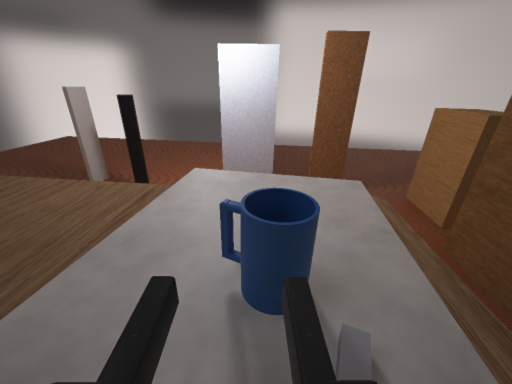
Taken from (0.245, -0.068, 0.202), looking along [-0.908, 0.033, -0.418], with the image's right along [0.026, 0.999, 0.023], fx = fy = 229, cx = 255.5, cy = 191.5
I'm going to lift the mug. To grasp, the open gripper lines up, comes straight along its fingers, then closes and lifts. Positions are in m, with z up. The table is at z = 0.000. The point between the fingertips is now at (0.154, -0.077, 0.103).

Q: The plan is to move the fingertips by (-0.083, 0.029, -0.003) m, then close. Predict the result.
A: A finger hits the mug on the way in.

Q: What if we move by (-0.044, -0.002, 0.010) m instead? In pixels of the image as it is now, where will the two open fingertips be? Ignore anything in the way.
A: (191, 227) and (271, 228)

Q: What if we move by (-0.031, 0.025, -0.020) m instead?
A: (229, 273) and (309, 274)

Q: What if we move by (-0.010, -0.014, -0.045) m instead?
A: (168, 326) and (253, 326)

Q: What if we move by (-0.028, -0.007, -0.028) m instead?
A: (184, 284) and (264, 285)
